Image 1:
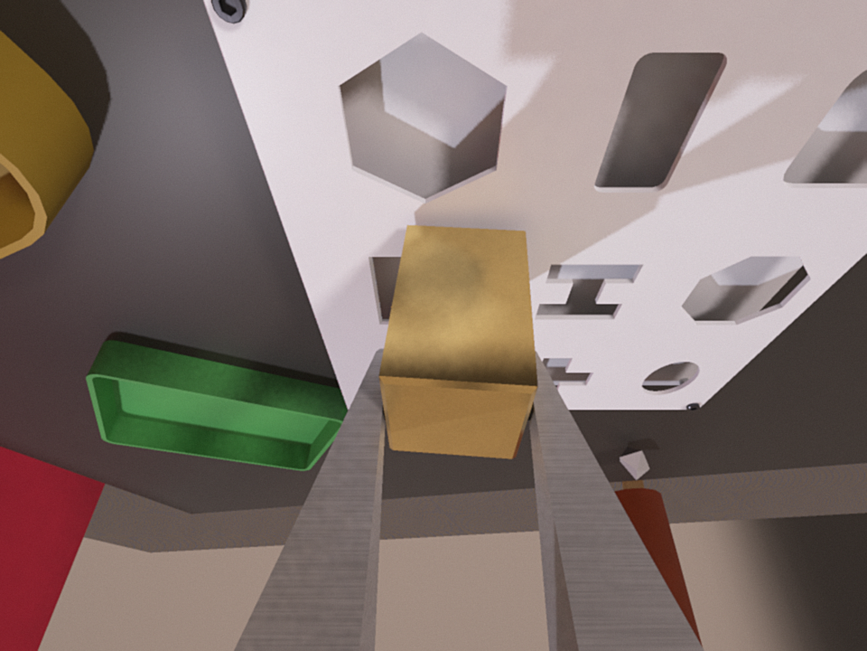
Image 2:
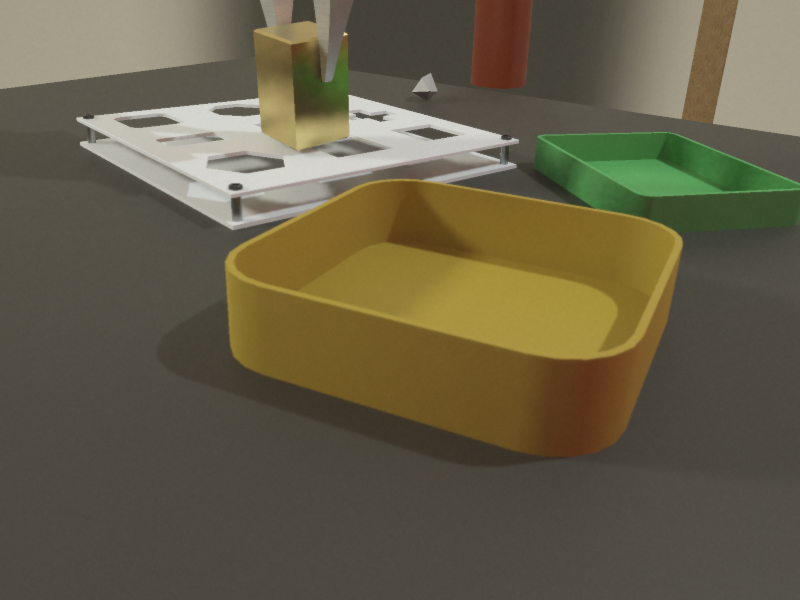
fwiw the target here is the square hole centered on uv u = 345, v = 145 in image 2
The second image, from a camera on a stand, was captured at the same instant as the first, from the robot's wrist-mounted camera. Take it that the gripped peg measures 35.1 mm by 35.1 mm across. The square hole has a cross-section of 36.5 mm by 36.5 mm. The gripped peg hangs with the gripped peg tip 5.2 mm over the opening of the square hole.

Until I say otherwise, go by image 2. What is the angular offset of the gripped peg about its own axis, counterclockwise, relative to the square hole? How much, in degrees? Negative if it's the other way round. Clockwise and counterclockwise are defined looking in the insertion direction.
0.0
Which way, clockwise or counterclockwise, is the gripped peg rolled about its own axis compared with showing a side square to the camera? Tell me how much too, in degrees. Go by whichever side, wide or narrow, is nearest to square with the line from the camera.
counterclockwise, 33.6 degrees
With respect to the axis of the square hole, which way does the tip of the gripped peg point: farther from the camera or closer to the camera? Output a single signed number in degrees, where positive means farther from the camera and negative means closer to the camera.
+6.7
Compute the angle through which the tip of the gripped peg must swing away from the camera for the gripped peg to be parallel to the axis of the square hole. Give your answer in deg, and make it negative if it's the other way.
-6.7
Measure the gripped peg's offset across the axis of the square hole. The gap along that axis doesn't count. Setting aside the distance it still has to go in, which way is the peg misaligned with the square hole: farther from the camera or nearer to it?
Nearer
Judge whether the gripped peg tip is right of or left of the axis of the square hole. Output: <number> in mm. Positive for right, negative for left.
-22
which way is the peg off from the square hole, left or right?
left
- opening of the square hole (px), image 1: [427, 294]
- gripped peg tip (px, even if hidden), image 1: [463, 269]
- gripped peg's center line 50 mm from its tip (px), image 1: [455, 400]
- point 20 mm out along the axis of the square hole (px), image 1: [426, 339]
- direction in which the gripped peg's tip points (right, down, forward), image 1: [0.08, -0.76, 0.64]
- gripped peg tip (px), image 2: [305, 136]
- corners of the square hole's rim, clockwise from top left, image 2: [300, 143], [351, 135], [390, 148], [338, 157]
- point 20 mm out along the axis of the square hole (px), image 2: [345, 109]
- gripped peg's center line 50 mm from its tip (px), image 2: [300, 44]
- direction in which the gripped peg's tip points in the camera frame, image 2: [-0.02, 0.85, 0.53]
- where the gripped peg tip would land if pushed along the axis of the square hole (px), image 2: [305, 145]
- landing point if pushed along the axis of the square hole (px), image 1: [462, 257]
